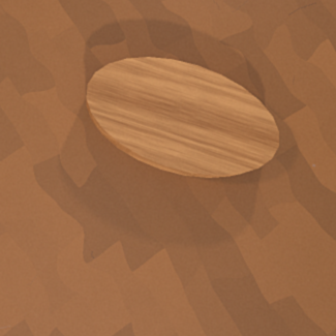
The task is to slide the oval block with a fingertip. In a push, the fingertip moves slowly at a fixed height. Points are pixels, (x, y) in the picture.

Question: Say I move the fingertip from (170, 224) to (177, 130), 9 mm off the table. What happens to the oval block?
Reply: It slides along with almost no turn.
